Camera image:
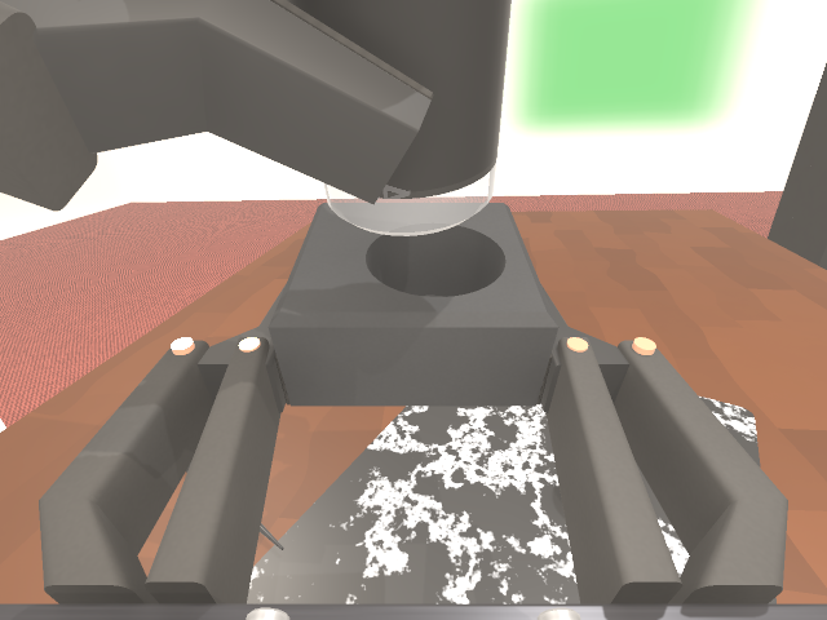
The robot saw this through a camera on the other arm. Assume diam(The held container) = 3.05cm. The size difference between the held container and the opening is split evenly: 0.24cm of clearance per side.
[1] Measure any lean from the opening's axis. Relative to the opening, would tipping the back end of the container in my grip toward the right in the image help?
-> Yes
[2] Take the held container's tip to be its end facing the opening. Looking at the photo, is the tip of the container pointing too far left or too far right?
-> It's pointing too far right.
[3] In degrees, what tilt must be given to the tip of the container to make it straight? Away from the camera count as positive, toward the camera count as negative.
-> -6°
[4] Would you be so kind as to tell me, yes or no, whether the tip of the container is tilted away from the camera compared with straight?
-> Yes
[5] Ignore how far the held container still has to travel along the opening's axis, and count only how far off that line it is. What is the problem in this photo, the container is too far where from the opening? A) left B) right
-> A
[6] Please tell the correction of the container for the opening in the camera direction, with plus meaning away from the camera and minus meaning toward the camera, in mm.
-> +17 mm
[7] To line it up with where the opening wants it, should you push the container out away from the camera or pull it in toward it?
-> Push out
